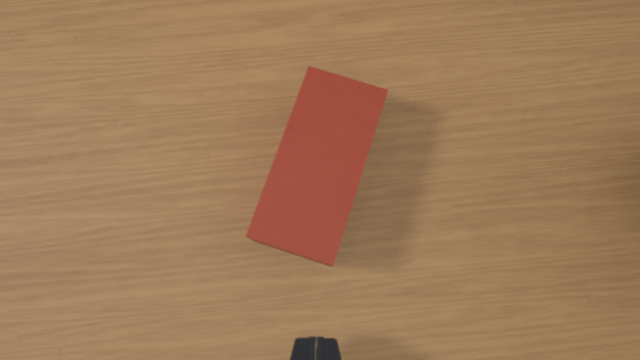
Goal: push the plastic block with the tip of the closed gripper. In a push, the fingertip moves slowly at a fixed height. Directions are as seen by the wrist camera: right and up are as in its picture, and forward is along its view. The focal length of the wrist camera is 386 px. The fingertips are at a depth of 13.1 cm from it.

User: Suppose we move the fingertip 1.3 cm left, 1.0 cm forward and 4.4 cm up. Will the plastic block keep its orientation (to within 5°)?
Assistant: No

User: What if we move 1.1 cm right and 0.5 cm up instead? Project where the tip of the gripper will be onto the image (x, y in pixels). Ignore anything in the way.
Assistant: (348, 331)
